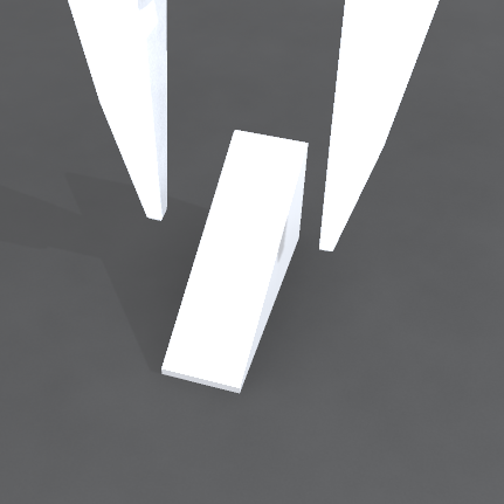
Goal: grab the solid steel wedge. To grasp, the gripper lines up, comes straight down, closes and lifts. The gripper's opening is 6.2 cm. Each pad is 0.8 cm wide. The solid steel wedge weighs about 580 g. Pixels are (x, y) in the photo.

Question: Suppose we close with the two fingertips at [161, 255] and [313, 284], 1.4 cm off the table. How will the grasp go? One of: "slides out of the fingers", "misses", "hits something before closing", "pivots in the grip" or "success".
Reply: success
